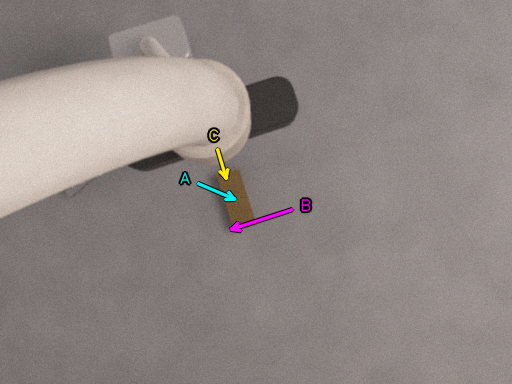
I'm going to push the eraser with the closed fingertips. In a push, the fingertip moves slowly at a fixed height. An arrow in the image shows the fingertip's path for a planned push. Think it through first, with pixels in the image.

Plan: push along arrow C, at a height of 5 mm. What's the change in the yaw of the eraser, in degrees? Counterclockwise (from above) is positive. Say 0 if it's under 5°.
Center of mass: [236, 200]
Path: [217, 149] to [226, 178]
Looking along the push, its line passes 4 mm right of the center of mass.
That leaves almost no lever to turn it.
Answer: 0
